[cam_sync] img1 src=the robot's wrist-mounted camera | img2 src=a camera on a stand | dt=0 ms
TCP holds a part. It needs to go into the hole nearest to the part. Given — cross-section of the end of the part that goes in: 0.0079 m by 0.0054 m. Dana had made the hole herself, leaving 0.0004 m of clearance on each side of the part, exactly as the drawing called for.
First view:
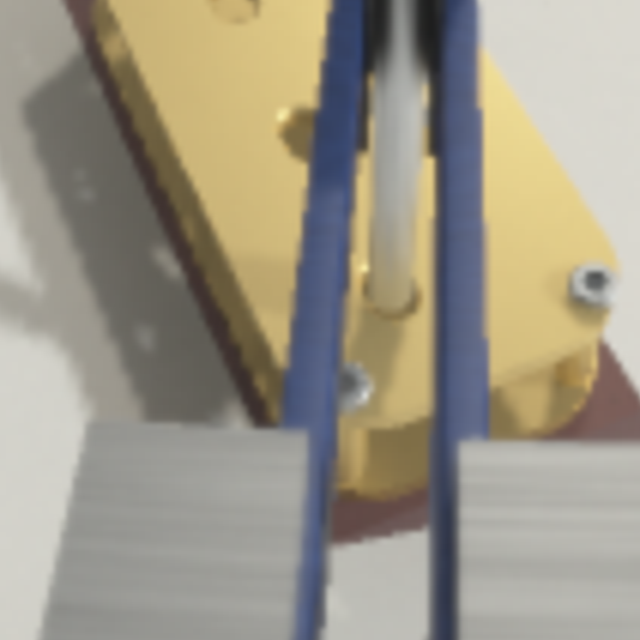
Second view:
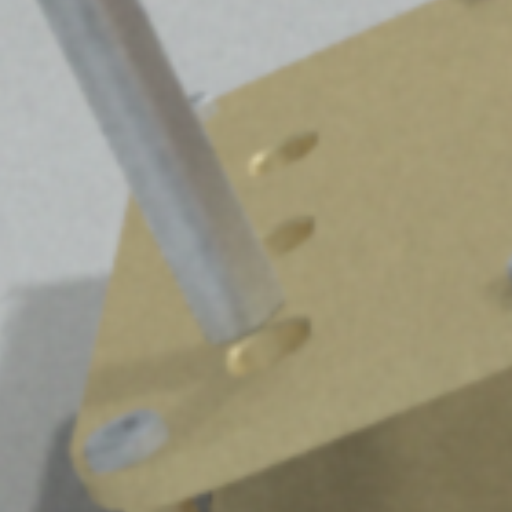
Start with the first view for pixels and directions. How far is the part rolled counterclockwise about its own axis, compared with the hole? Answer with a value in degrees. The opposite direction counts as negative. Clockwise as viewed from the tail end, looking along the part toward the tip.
-27

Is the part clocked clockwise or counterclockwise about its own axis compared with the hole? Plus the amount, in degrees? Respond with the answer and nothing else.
27° clockwise
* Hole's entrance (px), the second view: [268, 345]
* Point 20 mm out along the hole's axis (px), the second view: [154, 115]
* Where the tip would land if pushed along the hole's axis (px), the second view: [263, 351]
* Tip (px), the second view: [249, 322]
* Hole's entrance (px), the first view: [390, 288]
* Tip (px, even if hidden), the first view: [390, 285]
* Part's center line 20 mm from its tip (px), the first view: [395, 189]

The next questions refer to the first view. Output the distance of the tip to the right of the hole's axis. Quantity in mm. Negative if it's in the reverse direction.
0.1

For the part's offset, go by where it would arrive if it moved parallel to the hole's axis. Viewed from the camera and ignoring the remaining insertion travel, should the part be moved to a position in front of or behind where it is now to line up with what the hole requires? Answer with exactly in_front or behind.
behind

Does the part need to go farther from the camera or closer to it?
Farther from the camera, by 1.0 mm.
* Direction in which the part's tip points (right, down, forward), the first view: [-0.04, 0.64, 0.76]
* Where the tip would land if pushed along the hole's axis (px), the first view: [390, 296]
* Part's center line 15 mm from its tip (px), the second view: [163, 149]
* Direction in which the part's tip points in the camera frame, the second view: [0.45, 0.86, 0.22]
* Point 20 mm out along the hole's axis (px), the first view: [394, 194]
